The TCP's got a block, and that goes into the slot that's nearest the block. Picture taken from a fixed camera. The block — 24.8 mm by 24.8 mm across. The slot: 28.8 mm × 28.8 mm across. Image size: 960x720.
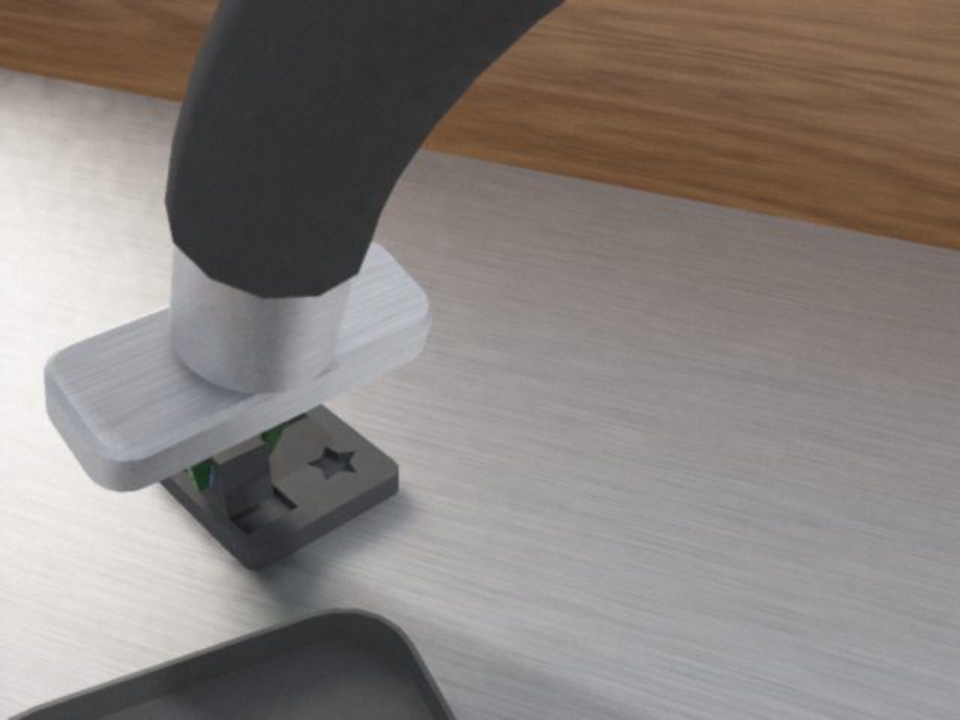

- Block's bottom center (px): (236, 495)
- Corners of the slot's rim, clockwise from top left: (212, 502), (263, 475), (298, 506), (246, 535)
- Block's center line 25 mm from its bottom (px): (230, 452)
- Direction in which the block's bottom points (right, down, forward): [0.00, 0.85, 0.52]
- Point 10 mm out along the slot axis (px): (253, 488)
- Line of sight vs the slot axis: 47°
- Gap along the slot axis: 2.6 mm
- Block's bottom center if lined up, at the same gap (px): (254, 500)
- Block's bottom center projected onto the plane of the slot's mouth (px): (237, 499)
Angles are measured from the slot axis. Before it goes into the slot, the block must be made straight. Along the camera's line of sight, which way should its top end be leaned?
Toward the camera
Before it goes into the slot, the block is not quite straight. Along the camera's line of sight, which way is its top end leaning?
Away from the camera
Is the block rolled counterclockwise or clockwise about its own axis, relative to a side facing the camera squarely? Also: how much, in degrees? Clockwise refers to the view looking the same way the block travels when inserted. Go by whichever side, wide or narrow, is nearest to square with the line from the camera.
Counterclockwise, 27°
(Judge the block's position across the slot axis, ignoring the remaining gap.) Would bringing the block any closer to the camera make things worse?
No
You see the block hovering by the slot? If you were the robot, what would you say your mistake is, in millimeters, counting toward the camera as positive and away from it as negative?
-4.9 mm
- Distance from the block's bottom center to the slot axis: 9.4 mm
